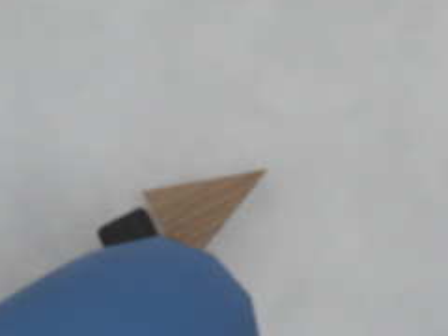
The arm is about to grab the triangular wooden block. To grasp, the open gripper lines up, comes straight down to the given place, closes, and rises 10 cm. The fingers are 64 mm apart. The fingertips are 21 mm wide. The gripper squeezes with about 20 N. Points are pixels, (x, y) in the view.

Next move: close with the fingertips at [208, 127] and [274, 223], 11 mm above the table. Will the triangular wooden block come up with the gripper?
Yes
